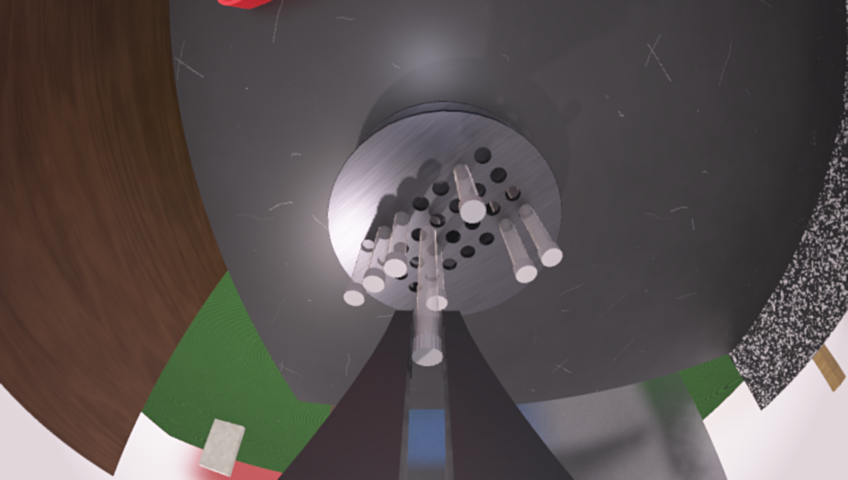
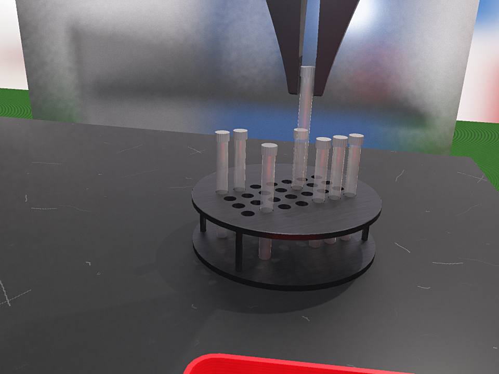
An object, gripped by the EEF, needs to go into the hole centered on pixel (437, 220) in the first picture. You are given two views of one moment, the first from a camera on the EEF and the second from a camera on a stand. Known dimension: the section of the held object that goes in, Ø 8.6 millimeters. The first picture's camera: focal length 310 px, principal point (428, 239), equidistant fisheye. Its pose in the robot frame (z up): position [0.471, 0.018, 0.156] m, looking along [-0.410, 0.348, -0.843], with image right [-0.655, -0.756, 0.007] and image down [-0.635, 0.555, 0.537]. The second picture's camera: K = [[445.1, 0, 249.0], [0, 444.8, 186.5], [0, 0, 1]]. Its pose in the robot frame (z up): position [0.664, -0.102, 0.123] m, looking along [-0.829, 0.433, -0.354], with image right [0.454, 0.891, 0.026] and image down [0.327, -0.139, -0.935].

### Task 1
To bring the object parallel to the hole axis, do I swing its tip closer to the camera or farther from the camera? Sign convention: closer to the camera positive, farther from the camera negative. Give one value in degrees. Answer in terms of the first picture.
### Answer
+1
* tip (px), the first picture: (428, 231)
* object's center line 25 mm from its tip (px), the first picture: (427, 257)
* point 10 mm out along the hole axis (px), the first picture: (438, 229)
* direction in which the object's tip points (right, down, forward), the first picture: [0.00, -0.52, 0.85]
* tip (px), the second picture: (299, 183)
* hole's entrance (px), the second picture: (291, 196)
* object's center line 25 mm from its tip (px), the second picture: (301, 151)
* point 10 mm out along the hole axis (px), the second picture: (291, 184)
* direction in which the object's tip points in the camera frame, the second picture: [-0.03, 0.93, 0.38]
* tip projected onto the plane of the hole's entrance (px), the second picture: (298, 197)
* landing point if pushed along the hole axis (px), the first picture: (428, 222)
